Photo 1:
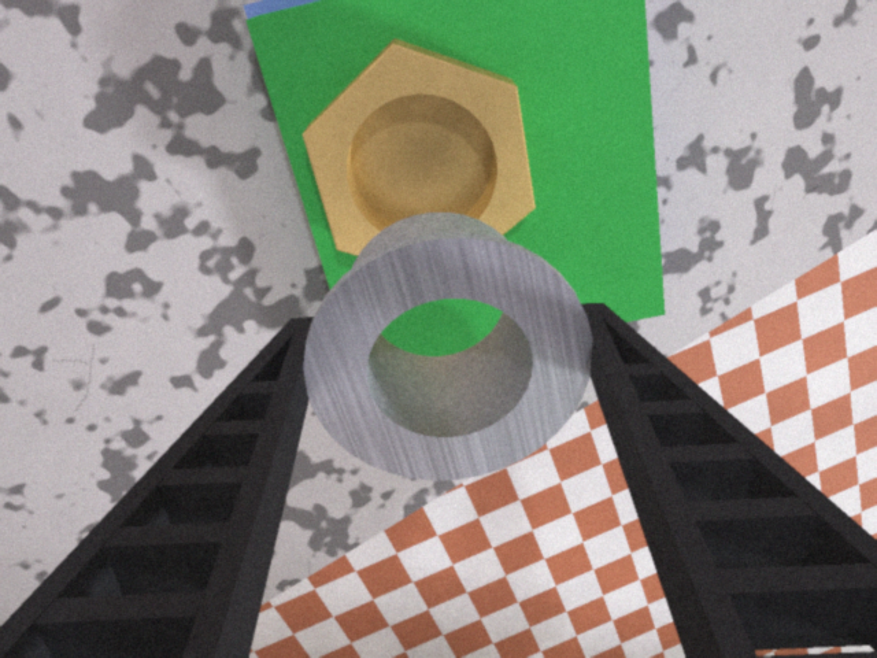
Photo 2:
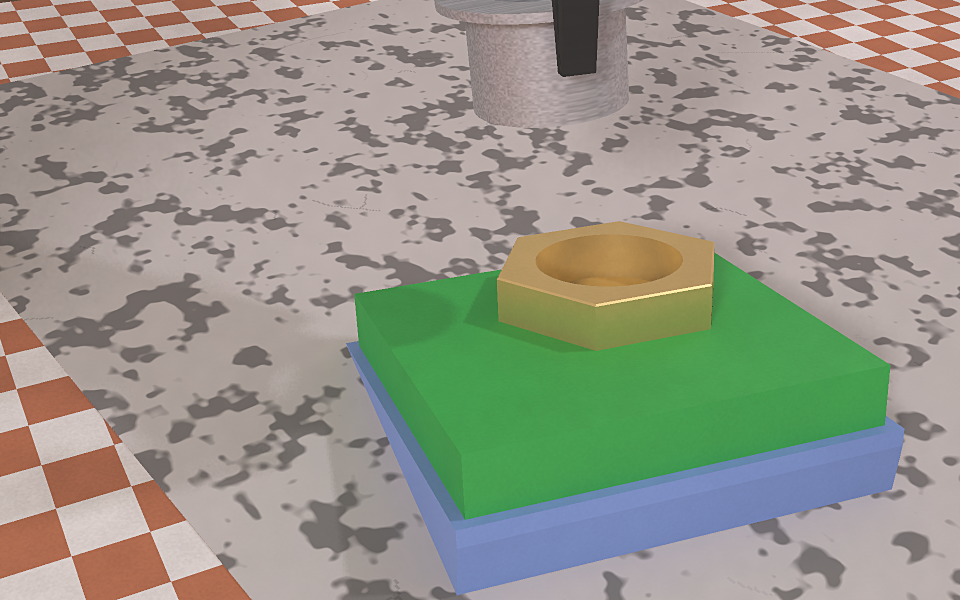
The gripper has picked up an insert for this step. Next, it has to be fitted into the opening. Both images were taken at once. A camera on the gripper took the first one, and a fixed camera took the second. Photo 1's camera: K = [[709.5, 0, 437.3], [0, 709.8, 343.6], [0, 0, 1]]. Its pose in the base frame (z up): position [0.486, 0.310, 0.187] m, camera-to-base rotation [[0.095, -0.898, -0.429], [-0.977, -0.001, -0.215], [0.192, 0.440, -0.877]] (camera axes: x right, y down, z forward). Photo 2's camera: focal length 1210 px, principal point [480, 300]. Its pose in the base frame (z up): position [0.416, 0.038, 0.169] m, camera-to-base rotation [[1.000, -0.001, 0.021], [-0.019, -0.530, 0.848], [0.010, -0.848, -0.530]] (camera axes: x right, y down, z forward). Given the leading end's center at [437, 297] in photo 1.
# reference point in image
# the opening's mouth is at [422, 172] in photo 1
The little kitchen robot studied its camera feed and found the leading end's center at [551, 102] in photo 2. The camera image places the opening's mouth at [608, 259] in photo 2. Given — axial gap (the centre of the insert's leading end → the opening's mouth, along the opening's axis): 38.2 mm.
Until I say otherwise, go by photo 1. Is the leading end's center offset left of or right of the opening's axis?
right
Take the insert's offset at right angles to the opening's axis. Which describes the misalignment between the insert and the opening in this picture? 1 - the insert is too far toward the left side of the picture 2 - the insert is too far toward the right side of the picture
2
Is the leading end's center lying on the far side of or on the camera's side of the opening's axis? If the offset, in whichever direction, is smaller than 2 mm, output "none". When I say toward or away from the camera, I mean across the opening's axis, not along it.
far side
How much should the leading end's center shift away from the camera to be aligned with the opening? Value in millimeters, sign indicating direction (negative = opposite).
-13.0
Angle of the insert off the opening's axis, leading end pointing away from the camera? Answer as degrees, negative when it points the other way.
-3
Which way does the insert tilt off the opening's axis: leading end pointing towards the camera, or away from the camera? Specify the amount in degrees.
3 deg towards
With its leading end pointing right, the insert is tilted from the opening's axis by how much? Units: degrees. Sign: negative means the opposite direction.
-3
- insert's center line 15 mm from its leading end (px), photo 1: [444, 339]
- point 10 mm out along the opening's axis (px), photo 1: [422, 185]
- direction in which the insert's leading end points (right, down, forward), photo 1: [-0.08, -0.53, 0.85]
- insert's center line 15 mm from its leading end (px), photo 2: [546, 33]
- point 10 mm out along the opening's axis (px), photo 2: [608, 217]
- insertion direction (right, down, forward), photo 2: [0.05, 0.92, 0.38]
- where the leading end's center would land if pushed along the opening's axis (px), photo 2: [555, 267]
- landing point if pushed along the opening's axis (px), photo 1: [433, 228]
